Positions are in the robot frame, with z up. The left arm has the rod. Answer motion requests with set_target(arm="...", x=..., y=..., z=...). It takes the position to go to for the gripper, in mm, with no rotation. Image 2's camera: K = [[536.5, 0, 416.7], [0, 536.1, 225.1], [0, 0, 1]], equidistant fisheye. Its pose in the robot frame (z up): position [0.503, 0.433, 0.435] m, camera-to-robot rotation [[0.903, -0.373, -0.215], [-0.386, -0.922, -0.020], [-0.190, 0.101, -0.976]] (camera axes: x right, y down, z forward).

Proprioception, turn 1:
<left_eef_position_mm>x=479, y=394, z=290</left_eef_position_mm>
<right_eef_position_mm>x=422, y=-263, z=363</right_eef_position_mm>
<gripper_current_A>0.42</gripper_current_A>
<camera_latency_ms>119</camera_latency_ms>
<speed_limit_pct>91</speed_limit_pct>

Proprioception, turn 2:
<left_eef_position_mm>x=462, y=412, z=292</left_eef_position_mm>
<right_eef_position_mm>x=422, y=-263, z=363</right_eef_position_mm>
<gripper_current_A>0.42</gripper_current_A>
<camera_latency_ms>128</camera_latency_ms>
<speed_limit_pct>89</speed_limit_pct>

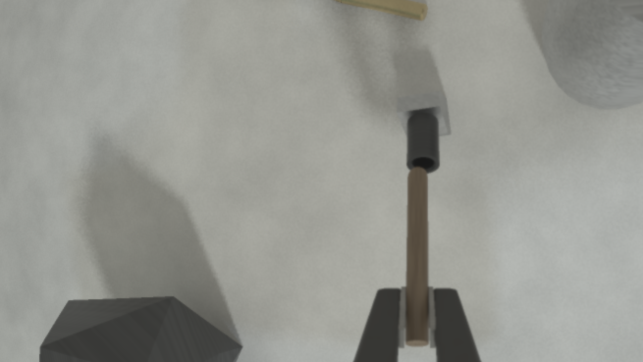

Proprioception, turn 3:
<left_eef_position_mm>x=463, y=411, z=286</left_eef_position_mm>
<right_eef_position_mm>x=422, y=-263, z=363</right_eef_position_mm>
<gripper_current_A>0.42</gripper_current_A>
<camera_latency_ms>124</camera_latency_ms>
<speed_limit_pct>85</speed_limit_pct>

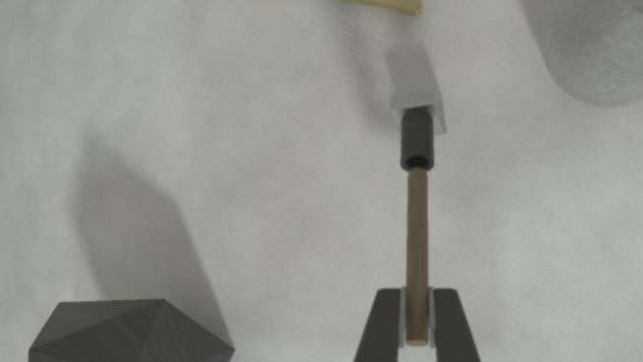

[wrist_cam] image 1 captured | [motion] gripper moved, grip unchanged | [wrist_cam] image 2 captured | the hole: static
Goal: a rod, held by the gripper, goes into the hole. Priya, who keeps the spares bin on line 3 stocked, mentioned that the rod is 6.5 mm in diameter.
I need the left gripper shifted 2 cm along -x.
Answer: set_target(arm="left", x=443, y=411, z=286)

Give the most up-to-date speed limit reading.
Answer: 85%

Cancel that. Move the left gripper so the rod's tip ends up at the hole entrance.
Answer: set_target(arm="left", x=463, y=413, z=285)
